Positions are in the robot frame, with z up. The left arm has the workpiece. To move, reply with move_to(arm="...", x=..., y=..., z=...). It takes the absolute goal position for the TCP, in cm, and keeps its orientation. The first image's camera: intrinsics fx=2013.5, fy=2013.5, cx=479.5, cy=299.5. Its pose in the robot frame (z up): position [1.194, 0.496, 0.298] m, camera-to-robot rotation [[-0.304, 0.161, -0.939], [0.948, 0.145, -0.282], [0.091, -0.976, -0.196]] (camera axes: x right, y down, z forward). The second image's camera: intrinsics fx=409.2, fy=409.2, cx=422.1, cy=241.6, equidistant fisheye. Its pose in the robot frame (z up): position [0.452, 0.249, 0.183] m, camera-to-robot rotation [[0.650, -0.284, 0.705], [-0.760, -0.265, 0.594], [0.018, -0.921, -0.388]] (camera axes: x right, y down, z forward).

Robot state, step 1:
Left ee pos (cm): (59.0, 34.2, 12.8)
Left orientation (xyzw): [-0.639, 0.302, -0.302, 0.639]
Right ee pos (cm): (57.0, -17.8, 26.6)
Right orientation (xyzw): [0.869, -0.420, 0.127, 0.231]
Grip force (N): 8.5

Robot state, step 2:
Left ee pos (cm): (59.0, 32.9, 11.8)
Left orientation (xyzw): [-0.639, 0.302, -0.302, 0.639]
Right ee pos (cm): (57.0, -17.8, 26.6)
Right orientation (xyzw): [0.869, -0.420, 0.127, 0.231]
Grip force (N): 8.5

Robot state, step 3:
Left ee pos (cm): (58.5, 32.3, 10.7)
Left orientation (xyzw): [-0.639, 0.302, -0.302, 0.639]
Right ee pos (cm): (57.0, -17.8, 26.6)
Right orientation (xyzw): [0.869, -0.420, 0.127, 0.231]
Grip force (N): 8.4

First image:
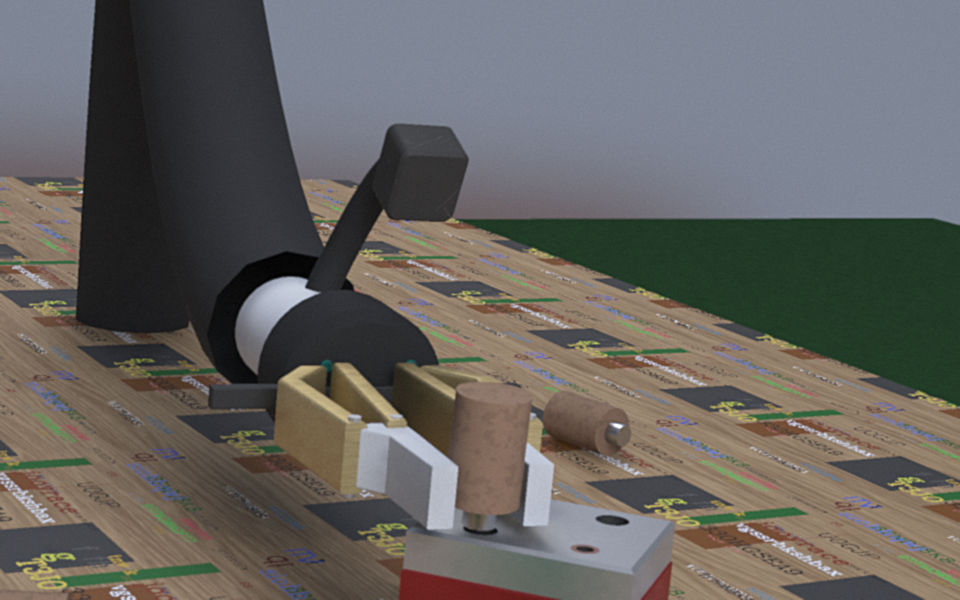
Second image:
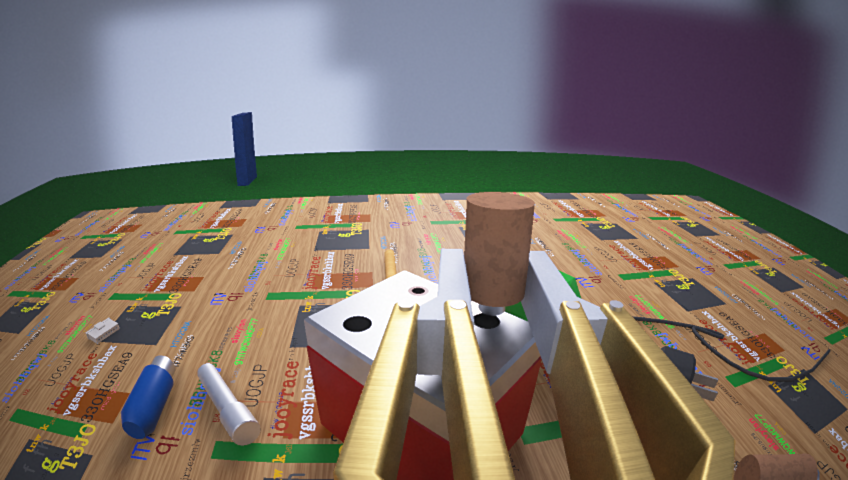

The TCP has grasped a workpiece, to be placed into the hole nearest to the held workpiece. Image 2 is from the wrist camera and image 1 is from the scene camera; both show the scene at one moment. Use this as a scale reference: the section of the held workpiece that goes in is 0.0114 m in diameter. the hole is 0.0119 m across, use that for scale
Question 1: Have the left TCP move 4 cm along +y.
move_to(arm="left", x=58.5, y=36.3, z=10.7)
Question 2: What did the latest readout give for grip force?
8.4 N
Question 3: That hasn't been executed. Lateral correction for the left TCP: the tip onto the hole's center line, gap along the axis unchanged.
move_to(arm="left", x=58.0, y=32.3, z=10.7)
